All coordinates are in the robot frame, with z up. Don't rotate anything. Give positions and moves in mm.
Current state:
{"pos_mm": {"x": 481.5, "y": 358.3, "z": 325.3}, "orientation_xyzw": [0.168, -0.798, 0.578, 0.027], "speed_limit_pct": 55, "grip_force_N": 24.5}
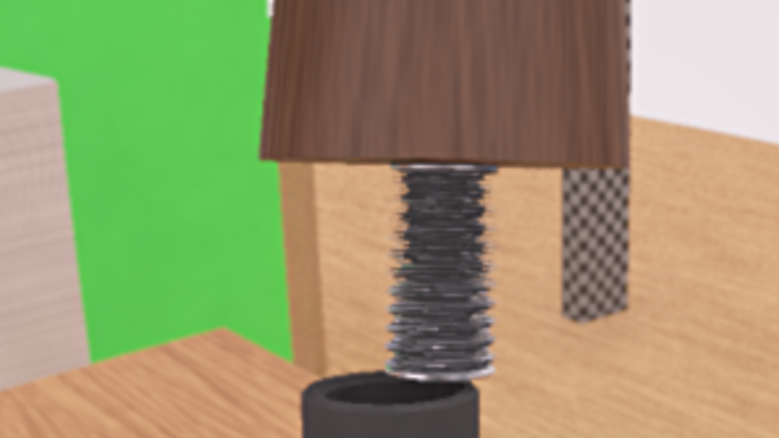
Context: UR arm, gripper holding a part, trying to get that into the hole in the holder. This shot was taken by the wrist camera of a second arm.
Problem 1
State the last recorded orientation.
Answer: [0.168, -0.798, 0.578, 0.027]

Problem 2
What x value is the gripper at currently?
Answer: 481.5

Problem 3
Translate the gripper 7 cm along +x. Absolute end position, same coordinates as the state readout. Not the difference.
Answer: {"x": 551.5, "y": 358.3, "z": 325.3}
